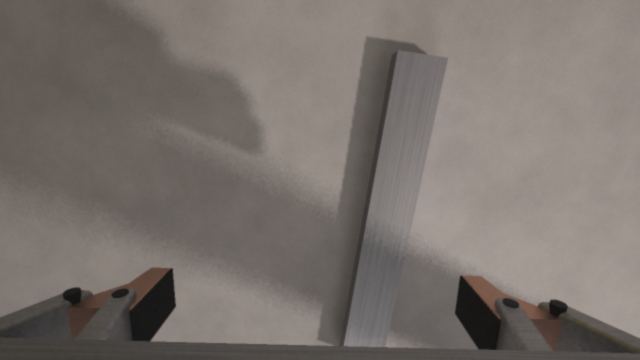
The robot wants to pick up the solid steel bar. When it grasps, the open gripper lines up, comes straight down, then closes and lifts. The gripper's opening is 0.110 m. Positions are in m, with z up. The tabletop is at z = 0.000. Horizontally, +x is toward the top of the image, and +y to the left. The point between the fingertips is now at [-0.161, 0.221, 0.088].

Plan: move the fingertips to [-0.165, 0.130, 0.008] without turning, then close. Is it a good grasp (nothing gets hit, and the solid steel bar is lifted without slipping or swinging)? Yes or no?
No

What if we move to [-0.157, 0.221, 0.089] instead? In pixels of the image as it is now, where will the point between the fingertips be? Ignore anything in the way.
[316, 282]

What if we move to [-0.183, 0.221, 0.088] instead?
[316, 340]

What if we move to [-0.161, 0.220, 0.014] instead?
[320, 223]
